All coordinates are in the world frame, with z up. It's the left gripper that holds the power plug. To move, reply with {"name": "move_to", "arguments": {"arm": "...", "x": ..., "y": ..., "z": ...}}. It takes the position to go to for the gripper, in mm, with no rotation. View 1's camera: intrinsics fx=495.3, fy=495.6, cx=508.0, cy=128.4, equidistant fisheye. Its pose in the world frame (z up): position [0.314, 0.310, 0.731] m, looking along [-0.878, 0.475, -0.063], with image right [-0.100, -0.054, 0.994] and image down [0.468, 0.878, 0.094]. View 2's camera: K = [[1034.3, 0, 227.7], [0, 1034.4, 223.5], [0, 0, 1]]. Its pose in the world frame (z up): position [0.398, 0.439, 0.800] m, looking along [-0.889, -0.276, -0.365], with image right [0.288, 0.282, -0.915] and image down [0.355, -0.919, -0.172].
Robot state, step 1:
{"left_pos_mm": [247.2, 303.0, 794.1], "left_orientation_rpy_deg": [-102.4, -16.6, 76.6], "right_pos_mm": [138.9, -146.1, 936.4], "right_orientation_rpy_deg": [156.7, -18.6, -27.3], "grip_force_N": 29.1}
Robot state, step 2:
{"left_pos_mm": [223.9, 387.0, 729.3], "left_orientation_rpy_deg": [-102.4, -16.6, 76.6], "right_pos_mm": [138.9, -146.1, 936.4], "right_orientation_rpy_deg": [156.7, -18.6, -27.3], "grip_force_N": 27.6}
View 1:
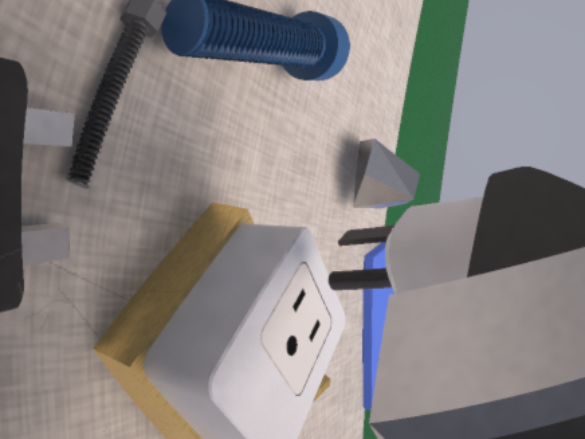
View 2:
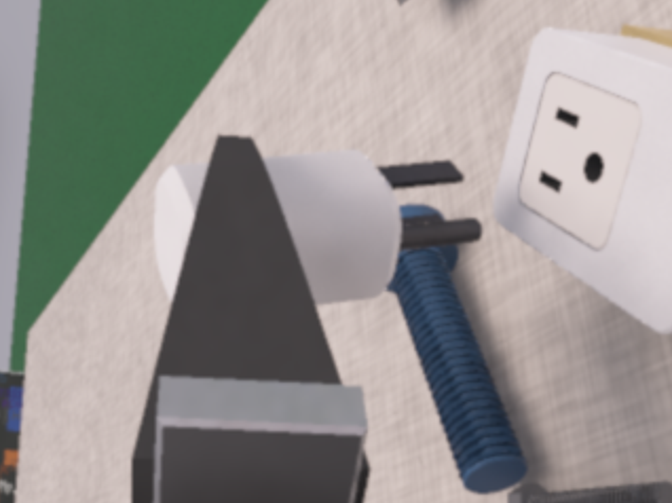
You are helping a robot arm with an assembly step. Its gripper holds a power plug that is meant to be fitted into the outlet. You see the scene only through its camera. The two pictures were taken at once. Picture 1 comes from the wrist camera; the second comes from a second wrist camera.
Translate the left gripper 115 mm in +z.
{"name": "move_to", "arguments": {"arm": "left", "x": 223.9, "y": 387.0, "z": 844.3}}
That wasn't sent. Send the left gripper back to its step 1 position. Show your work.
Now at [223.9, 387.0, 729.3]
Move by [23.3, -84.0, 64.8]
x: 223.9 + 23.3 = 247.2
y: 387.0 - 84.0 = 303.0
z: 729.3 + 64.8 = 794.1
Final answer: {"name": "move_to", "arguments": {"arm": "left", "x": 247.2, "y": 303.0, "z": 794.1}}
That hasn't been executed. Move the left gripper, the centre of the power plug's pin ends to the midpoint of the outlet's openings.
{"name": "move_to", "arguments": {"arm": "left", "x": 233.7, "y": 403.9, "z": 717.3}}
